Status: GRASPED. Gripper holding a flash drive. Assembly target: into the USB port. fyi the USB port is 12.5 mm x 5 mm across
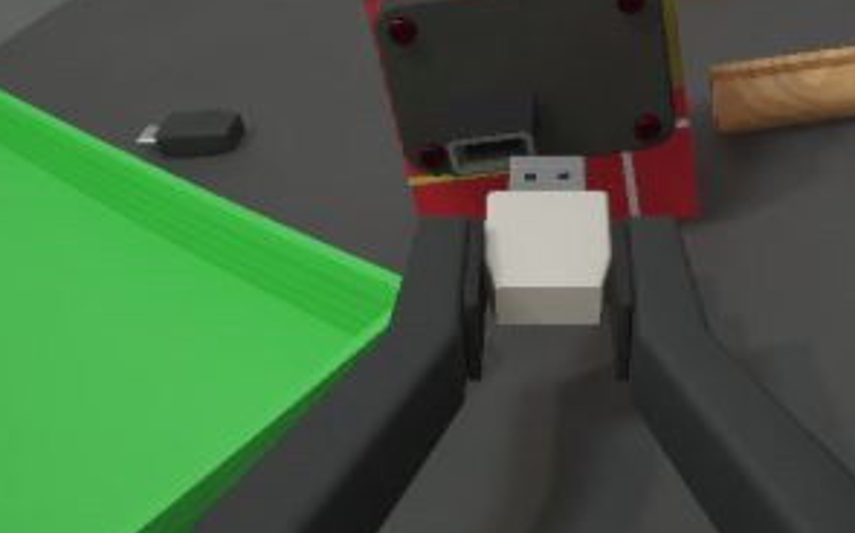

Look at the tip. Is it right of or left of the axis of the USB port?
right

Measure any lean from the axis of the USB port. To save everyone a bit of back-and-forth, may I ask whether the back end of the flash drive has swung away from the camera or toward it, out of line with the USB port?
Away

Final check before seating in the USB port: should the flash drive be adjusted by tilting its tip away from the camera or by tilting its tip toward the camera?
It should be adjusted by tilting its tip 4.9° away from the camera.

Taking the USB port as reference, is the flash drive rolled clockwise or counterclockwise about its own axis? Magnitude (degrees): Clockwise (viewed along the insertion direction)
clockwise, 8.9°

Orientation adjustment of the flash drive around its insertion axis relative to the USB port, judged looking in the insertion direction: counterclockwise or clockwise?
counterclockwise

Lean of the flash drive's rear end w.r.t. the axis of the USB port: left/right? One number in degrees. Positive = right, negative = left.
+0.6

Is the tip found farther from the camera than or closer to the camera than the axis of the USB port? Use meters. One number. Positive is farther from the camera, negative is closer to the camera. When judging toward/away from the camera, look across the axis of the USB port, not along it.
-0.002

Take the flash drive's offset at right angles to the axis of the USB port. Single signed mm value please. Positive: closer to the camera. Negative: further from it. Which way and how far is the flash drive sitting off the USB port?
2
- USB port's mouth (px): (491, 153)
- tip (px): (547, 165)
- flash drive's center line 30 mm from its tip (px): (548, 294)
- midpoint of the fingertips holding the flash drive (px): (548, 257)
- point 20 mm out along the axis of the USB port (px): (486, 222)
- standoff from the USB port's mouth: 0.006 m
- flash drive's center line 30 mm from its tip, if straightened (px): (546, 281)
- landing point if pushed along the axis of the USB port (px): (547, 146)
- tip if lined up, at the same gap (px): (490, 173)
